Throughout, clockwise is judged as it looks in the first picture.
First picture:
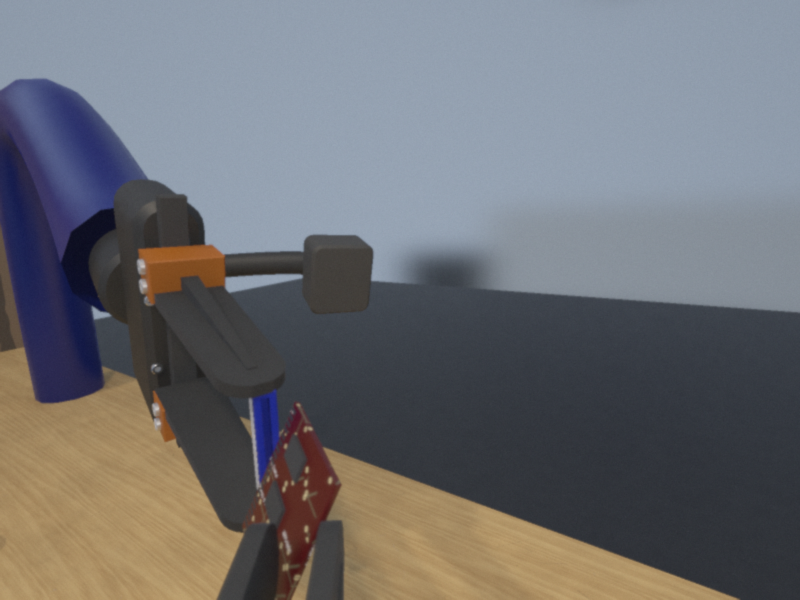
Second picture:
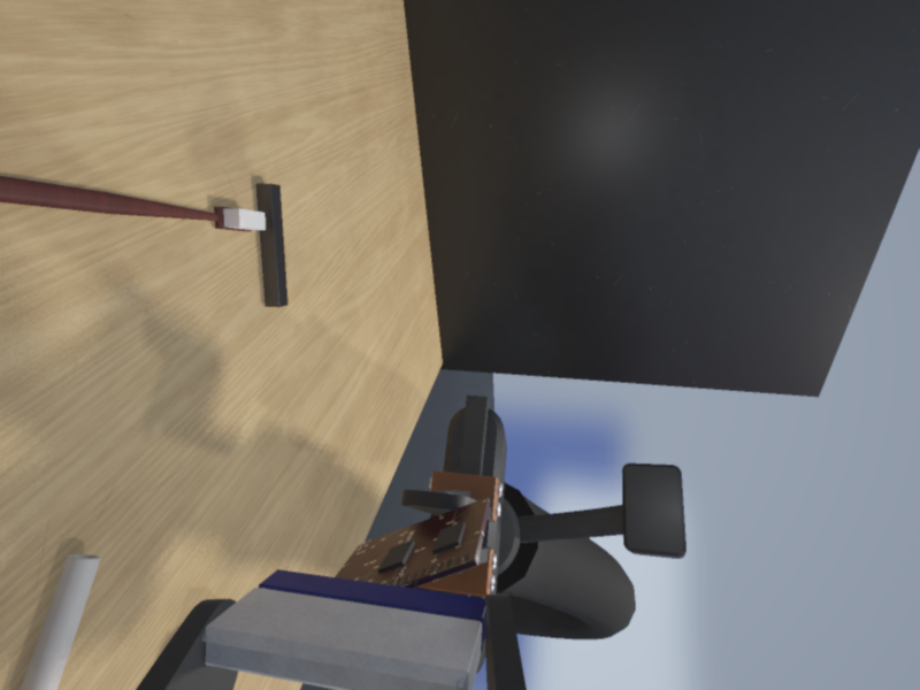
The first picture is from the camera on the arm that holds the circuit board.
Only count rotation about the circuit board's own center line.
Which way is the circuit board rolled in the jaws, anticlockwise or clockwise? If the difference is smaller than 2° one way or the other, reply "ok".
Clockwise
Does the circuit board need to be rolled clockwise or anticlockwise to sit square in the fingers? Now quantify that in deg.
27° anticlockwise
